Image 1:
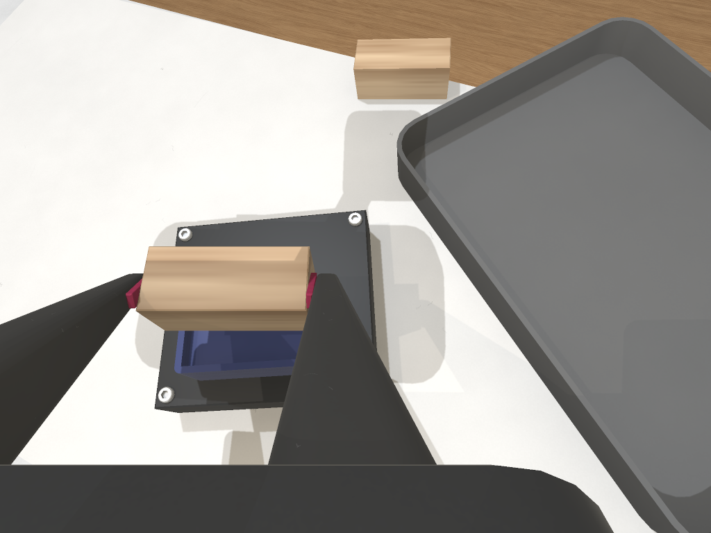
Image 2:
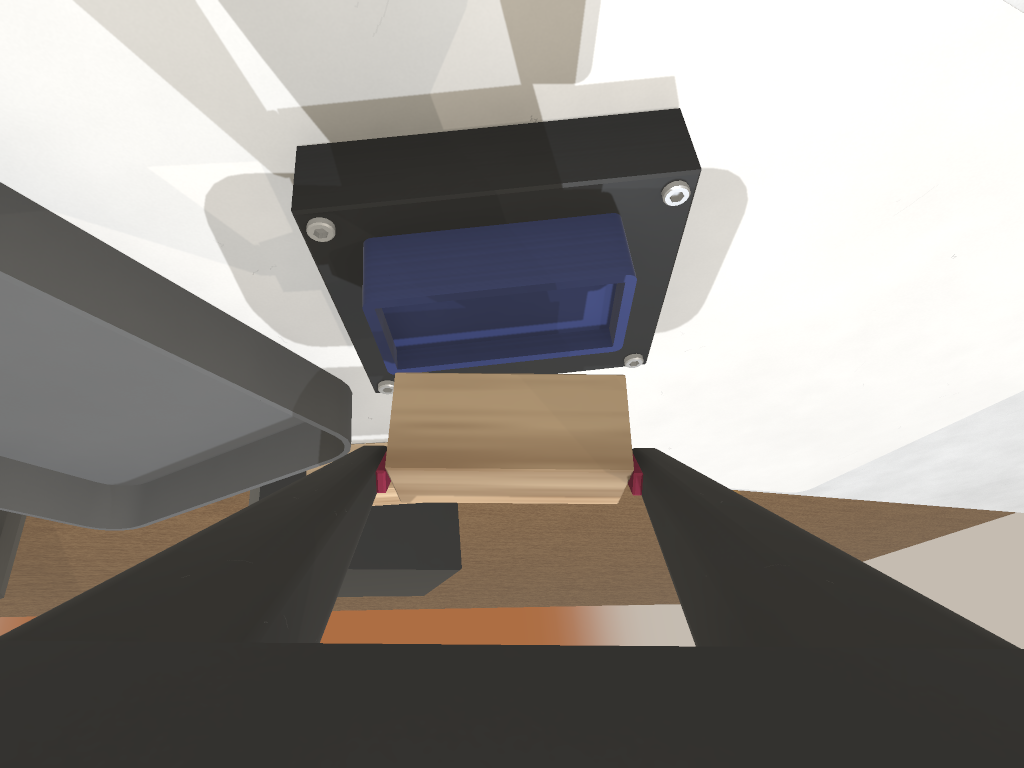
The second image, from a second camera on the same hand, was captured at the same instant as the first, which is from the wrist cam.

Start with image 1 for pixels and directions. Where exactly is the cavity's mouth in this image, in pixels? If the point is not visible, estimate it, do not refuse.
[255, 326]

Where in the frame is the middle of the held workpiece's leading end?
[242, 301]

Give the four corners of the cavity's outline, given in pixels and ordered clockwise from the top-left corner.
[188, 299], [327, 288], [328, 356], [180, 366]

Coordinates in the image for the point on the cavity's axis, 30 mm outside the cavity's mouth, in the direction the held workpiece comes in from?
[228, 304]

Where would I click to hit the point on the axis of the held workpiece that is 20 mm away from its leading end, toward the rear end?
[228, 282]

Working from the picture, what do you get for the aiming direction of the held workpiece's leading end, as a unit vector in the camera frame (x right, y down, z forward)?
[0.00, 0.40, 0.92]

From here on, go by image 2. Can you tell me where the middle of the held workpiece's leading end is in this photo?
[510, 394]

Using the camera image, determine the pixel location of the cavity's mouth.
[503, 329]

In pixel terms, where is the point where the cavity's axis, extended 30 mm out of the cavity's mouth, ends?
[515, 434]

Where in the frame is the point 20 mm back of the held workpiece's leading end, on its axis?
[509, 469]

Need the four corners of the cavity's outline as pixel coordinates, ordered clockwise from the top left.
[374, 308], [625, 282], [613, 346], [397, 369]

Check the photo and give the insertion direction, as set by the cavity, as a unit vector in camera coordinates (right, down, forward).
[-0.10, -0.87, 0.49]

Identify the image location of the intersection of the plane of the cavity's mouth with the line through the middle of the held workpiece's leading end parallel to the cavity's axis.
[503, 340]

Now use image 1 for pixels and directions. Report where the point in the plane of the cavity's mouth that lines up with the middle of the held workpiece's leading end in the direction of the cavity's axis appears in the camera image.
[256, 313]

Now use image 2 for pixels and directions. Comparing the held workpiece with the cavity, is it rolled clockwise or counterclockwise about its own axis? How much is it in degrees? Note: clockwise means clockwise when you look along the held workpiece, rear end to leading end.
Clockwise, 2 degrees

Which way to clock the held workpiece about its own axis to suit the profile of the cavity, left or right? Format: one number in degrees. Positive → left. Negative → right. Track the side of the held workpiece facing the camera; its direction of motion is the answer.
2

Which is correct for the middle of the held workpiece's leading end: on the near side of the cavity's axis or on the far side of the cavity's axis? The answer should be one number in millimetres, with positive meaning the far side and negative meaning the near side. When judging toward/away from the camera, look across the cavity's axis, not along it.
5

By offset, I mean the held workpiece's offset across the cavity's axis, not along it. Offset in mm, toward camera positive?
-5 mm

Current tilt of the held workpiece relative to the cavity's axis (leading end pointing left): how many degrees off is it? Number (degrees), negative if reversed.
-6

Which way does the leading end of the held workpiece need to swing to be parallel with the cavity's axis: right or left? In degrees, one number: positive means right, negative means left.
-6
